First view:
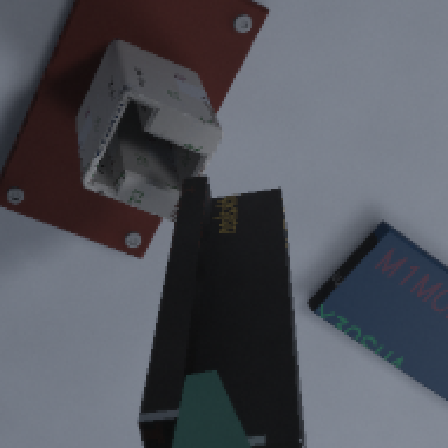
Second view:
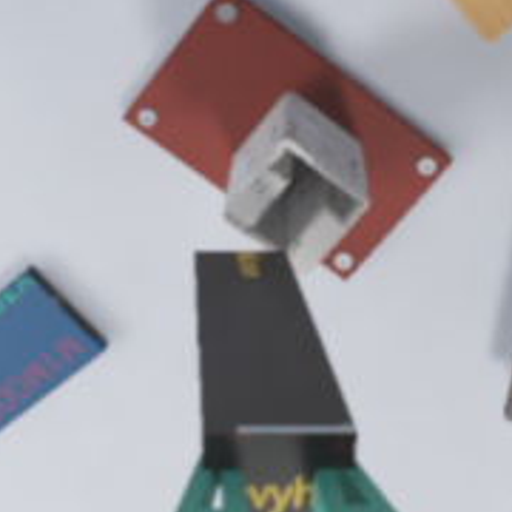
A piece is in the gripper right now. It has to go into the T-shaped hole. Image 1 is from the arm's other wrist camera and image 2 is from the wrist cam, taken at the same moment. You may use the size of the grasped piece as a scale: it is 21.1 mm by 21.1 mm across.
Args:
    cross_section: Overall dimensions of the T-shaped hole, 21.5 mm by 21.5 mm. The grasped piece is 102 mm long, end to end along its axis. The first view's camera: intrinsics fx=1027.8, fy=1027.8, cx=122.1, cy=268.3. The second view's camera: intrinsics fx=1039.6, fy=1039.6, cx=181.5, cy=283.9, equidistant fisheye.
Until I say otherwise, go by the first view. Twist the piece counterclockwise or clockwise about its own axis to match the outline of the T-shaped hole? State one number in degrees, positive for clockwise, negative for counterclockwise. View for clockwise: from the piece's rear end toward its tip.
36

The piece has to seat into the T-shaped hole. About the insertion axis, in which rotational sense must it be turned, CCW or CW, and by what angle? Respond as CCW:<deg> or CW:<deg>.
CW:36

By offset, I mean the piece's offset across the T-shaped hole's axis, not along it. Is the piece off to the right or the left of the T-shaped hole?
It's off to the right.

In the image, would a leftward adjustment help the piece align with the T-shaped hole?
Yes

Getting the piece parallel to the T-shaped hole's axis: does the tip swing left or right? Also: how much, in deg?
left, 9°

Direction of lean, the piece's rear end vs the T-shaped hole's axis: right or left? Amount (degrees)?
left, 9°

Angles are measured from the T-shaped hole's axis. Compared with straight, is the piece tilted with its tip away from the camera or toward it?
It's tilted with its tip away from the camera.

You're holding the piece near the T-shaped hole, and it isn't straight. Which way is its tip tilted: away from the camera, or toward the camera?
away

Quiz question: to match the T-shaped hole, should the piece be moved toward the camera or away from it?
Toward it

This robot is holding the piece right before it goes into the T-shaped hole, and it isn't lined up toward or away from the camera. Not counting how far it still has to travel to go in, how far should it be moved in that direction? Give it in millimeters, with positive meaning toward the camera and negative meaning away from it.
+14 mm
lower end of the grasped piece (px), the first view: (237, 215)
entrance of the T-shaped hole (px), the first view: (152, 158)
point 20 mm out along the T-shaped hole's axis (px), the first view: (161, 194)
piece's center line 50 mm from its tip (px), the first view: (233, 312)
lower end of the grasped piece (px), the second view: (239, 294)
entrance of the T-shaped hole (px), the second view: (295, 209)
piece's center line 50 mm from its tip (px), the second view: (254, 371)
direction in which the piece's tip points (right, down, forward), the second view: [0.00, -0.27, 0.96]
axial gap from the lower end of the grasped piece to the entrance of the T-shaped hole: 14 mm
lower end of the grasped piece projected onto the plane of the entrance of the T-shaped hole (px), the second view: (243, 269)
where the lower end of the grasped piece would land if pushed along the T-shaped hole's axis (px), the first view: (227, 190)
